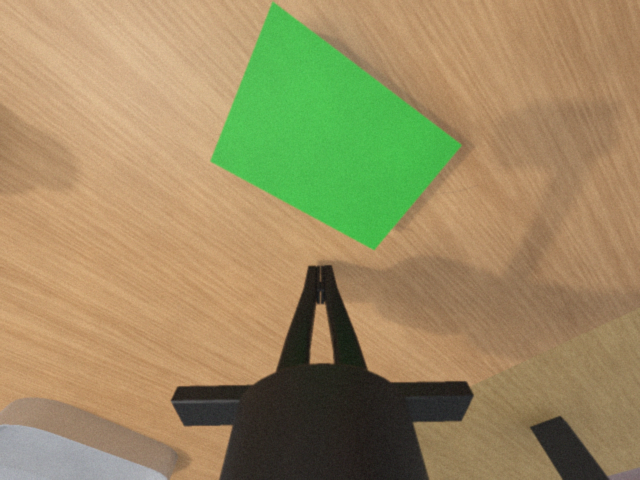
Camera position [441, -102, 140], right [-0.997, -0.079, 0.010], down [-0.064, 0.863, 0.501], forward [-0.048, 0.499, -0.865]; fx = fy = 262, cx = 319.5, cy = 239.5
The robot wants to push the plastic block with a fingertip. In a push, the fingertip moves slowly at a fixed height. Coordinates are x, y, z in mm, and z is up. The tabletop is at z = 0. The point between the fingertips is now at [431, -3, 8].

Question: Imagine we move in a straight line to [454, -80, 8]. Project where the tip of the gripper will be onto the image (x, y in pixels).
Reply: [285, 139]

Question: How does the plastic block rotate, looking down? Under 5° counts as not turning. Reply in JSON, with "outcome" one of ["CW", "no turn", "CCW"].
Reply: {"outcome": "CW"}
